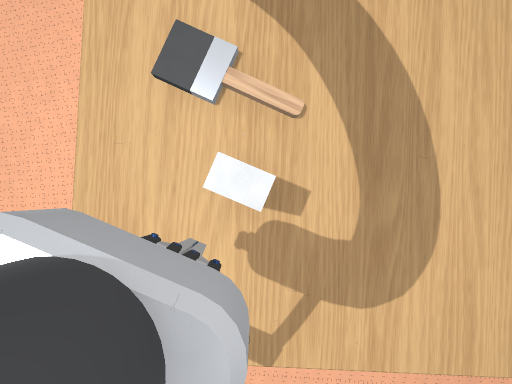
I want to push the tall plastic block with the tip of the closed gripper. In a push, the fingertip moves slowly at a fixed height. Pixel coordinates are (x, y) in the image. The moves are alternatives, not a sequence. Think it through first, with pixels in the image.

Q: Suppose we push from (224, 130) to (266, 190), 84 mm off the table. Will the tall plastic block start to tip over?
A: Center of mass: (242, 184)
The push is 84 mm up, and the edge of the base is 16 mm past the center of mass.
Tipping takes table friction over about 0.2, and most tables have more.
Answer: Yes.

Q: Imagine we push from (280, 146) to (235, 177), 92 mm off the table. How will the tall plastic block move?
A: Center of mass: (242, 184)
The push is 92 mm up, and the edge of the base is 16 mm past the center of mass.
Tipping takes table friction over about 0.2, and most tables have more.
Answer: It starts to tip over.
